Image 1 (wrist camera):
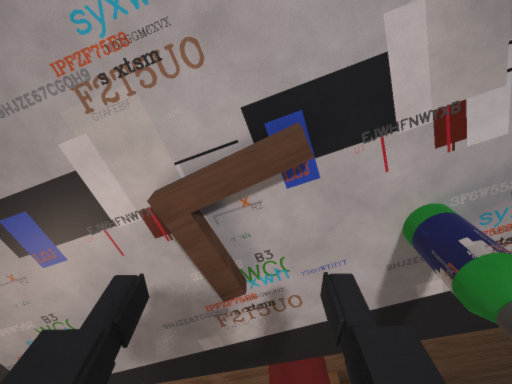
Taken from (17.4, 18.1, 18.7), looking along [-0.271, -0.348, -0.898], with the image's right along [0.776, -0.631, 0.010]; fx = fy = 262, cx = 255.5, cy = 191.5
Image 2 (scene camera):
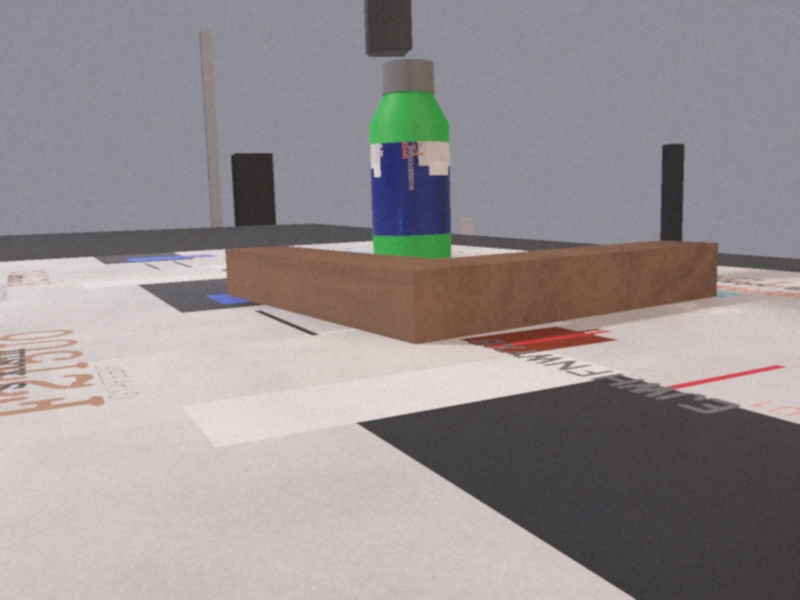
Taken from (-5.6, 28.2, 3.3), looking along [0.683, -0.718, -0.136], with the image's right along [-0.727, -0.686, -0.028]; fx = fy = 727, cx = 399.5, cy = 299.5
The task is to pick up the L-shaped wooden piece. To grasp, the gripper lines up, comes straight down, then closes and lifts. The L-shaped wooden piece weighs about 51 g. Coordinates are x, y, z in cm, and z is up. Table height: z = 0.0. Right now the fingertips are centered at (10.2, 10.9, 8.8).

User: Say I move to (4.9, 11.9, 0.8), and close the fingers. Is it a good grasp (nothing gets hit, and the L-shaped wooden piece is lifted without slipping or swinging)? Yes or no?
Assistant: Yes

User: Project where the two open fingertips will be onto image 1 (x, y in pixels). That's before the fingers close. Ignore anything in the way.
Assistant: (130, 234) and (238, 234)

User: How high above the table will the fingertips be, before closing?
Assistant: 0.8 cm

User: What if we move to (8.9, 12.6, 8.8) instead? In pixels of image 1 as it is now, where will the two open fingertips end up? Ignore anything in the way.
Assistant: (103, 278) and (280, 277)

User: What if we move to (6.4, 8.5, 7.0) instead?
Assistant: (146, 312) and (285, 311)

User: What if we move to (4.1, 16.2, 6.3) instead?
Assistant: (23, 250) and (175, 249)

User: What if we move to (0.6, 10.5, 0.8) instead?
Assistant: (111, 270) and (211, 269)

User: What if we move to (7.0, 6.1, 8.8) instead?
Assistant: (173, 354) and (319, 353)

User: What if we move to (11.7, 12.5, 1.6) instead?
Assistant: (179, 186) and (303, 185)

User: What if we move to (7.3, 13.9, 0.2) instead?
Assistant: (132, 199) and (244, 198)

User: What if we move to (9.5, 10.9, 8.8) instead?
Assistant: (137, 291) and (309, 290)
